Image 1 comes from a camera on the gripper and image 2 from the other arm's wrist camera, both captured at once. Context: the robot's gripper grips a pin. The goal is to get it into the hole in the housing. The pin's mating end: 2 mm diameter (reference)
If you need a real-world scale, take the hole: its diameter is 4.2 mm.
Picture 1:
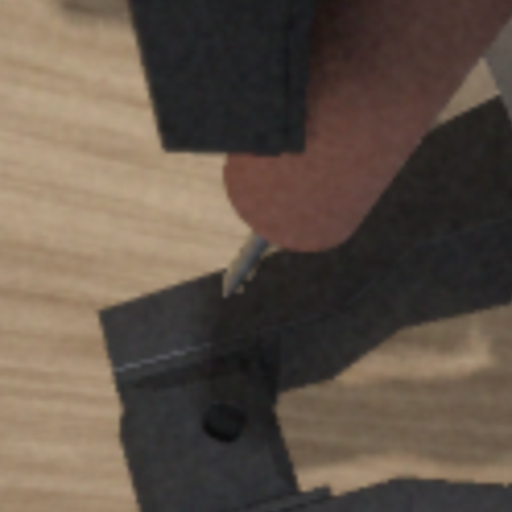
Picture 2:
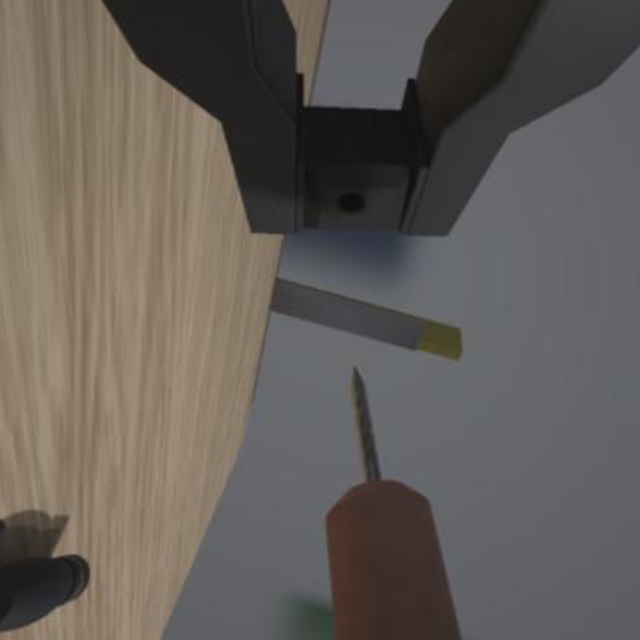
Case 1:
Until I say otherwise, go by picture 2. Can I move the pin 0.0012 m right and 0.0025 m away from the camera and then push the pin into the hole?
Not yet. That move goes the wrong way. Tilt the pin's tail end 4.3° left and 9.3° away from the camera, pivoting on its leading end. Move the pin 0.0012 m right and 0.0025 m towards the camera. Then slide it straight in.
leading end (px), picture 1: [224, 297]
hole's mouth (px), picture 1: [224, 421]
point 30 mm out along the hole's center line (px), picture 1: [262, 279]
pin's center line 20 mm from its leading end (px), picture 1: [301, 175]
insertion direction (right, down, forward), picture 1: [-0.20, 0.44, 0.87]
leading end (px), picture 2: [354, 366]
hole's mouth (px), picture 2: [351, 204]
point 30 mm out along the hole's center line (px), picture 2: [365, 385]
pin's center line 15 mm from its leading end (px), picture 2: [372, 480]
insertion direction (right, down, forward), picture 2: [-0.06, -0.81, 0.59]
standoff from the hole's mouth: 0.0262 m
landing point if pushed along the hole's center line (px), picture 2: [344, 216]
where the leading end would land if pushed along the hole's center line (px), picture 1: [196, 419]
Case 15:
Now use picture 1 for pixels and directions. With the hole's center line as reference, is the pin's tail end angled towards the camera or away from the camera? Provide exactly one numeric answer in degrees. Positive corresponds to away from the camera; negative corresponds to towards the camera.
2.0
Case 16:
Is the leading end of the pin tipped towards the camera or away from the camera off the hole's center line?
towards
